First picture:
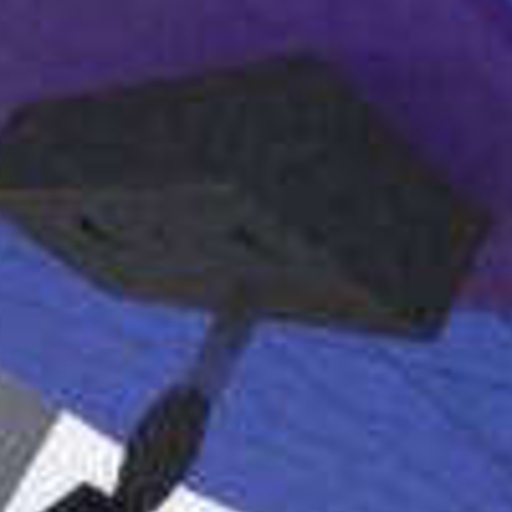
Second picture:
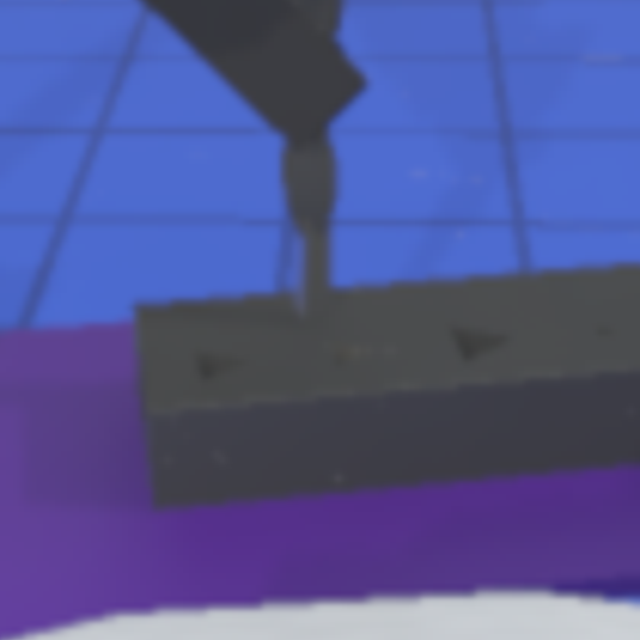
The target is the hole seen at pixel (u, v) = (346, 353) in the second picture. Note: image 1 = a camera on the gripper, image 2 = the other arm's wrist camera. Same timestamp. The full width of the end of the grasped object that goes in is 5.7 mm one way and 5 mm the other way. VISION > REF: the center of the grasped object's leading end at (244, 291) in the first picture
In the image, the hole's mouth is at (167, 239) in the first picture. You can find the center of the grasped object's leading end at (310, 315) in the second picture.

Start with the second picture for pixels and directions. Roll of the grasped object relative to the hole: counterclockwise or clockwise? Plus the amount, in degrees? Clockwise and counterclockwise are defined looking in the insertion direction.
Can't tell exactly from this view: somewhere between 20° clockwise and 18° counterclockwise. I'd look again from closer, or from another side.
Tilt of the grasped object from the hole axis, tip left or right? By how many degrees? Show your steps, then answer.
Tip at (310, 315)
30 mm back along its center line: (309, 132)
If it were straight, that would be at (309, 134)
The difference has a component of 0.9 px left
At about 6.88 px/mm, that's 0.9 / 6.88 = 0.1 mm
Its rear end leans asin(0.1 / 30) = 0° that way
So: 0°
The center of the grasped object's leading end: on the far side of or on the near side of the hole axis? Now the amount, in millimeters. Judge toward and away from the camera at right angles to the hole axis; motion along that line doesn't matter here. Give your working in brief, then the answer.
The second picture: tip at (310, 315), hole at (346, 353)
The first picture: tip at (244, 291), hole at (167, 239)
Let g be the gap along the axis, d the offset away from the second picture's camera, and s the offset to the right in the second picture
s ≈ -5.5 mm
In the second picture it looks 5.8 mm out along the axis: 0.86 g + 0.51 d + 0.01 s = 5.8
In the first picture it looks 12.0 mm across the axis (right is positive): 0.81 d - 0.58 s = 12.0
Solving: g = 0.4 mm, d = 10.9 mm
So: Far side, 10.9 mm
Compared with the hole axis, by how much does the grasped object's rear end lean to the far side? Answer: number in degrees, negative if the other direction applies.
2
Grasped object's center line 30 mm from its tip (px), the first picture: (135, 499)
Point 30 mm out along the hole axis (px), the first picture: (46, 443)
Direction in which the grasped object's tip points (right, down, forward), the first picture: [0.46, -0.82, 0.34]
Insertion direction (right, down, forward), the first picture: [0.48, -0.80, 0.36]
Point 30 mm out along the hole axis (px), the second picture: (348, 167)
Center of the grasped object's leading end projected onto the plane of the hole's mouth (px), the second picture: (310, 317)
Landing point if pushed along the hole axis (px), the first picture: (246, 288)
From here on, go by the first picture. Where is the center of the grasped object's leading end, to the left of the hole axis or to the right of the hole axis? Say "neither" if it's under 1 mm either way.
Right
